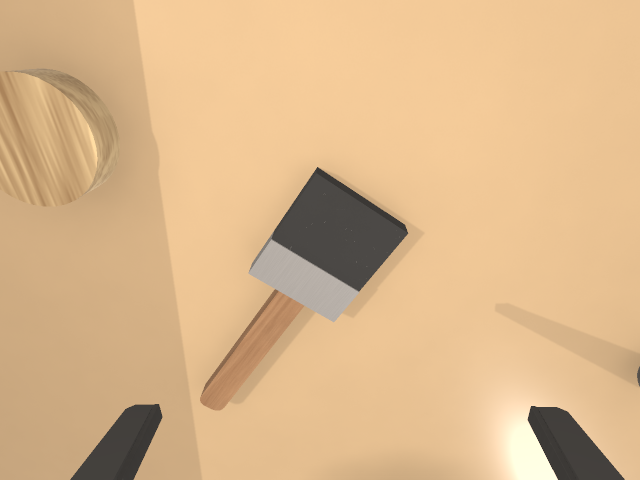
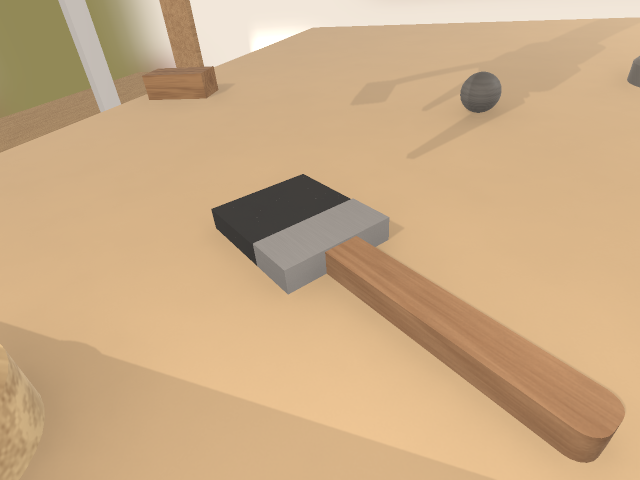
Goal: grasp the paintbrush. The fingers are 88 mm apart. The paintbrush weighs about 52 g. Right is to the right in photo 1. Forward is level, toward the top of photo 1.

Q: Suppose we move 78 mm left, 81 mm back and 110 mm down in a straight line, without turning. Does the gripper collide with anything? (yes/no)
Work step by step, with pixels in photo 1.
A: Path of the gripper's tip: (341, 411) to (198, 354)
Height above the table: 145 mm to 35 mm
Nothing is in the way.
Answer: no
